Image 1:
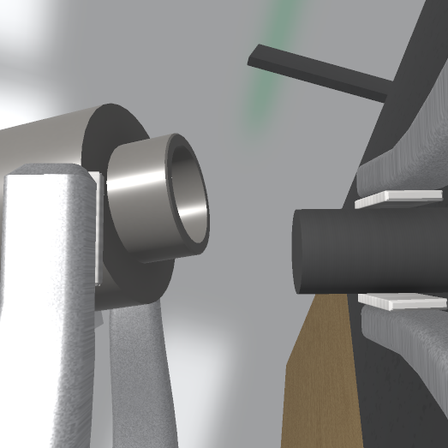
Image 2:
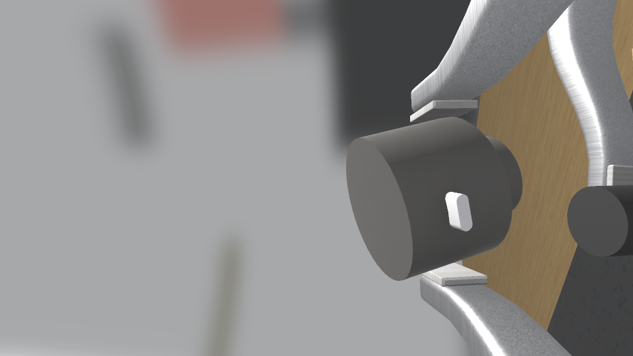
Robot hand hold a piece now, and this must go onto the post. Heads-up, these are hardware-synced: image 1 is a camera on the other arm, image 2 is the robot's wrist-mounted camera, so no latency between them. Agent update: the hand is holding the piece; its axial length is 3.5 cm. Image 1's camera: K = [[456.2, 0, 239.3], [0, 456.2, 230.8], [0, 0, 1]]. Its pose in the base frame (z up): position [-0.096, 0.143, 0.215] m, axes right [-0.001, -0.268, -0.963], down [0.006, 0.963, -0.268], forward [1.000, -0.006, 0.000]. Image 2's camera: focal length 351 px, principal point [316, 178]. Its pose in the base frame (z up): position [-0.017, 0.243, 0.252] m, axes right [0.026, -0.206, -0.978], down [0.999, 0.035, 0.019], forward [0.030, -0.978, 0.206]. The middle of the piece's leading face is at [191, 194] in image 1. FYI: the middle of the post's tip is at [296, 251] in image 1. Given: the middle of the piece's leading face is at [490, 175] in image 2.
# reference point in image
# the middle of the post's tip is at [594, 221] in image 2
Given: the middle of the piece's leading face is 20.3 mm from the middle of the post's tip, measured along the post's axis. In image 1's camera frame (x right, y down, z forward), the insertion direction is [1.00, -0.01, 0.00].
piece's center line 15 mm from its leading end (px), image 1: [115, 208]

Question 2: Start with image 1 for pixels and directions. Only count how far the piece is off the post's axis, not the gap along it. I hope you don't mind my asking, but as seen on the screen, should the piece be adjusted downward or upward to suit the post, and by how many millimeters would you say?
Downward, 11.3 mm
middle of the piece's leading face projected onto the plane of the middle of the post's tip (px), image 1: [303, 192]
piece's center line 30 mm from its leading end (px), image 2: [392, 203]
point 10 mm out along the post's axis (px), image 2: [556, 222]
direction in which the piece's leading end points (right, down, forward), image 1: [0.96, -0.16, -0.21]
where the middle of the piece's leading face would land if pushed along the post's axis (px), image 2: [560, 173]

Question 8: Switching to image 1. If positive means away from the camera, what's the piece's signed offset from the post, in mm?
-11.6 mm

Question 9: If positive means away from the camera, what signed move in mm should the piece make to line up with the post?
+11.6 mm

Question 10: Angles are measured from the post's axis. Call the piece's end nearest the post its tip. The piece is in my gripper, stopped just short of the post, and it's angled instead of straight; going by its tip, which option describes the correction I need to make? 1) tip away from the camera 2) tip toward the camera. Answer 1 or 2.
1

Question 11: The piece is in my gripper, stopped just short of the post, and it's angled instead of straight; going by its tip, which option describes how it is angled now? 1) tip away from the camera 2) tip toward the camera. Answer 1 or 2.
2

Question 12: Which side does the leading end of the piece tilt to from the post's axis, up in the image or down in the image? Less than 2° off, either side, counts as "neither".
up
